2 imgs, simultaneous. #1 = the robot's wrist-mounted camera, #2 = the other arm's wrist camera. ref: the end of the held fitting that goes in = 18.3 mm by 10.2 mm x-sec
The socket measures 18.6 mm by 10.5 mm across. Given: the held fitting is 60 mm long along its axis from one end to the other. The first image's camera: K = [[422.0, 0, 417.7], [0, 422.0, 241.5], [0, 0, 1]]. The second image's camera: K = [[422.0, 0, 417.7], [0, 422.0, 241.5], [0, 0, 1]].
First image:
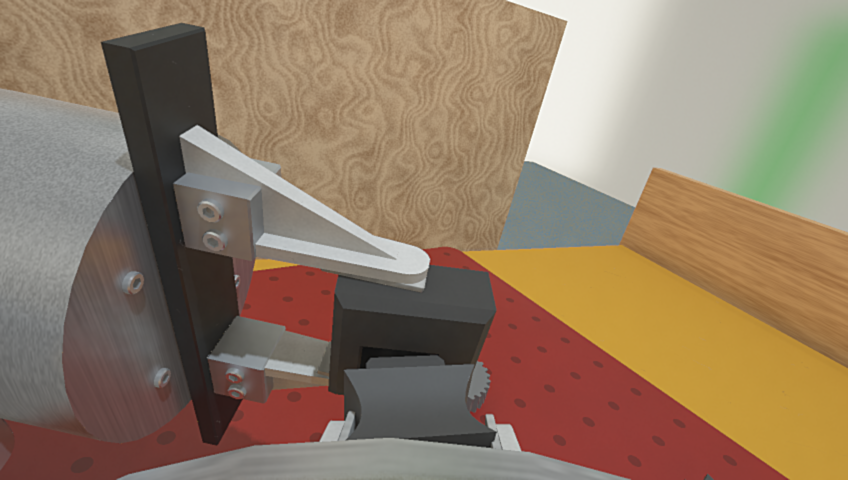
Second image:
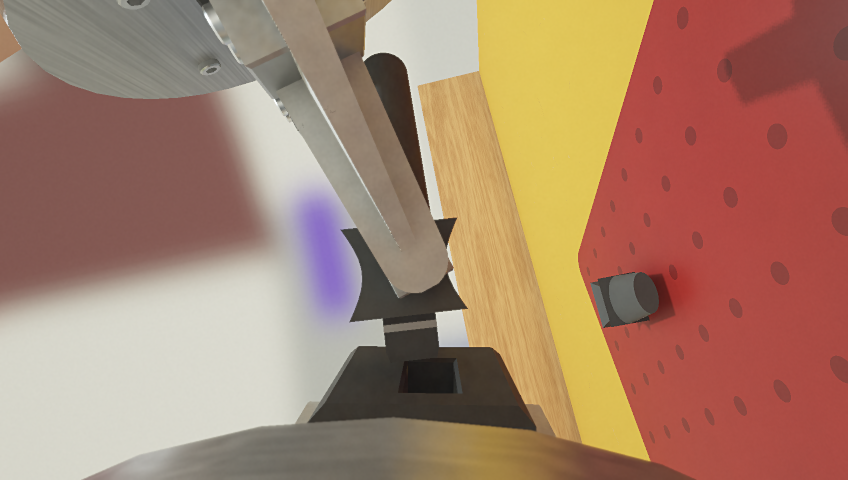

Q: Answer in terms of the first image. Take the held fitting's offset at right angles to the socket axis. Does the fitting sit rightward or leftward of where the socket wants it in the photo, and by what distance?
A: Rightward, 1.7 mm

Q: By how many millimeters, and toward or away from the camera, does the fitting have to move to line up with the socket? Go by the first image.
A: 3.5 mm away from the camera.

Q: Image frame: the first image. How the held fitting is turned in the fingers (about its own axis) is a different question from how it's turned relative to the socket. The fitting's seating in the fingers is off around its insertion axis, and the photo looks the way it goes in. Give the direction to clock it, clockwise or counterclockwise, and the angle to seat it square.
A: counterclockwise, 5°

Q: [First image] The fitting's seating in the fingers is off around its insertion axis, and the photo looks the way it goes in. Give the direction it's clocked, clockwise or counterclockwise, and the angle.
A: clockwise, 5°

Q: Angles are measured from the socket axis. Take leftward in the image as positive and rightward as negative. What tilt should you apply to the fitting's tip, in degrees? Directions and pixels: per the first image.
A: -7°

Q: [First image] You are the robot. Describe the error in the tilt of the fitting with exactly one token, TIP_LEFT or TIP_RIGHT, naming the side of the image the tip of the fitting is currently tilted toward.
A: TIP_LEFT

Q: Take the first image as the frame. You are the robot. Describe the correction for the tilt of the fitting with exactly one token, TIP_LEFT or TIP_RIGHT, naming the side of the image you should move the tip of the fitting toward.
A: TIP_RIGHT

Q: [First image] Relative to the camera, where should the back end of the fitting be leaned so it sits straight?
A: Away from the camera

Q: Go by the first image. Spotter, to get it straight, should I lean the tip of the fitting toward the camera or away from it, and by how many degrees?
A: Toward the camera, 6°

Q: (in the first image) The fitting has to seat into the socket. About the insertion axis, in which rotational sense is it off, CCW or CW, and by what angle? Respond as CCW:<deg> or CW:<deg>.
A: CCW:4
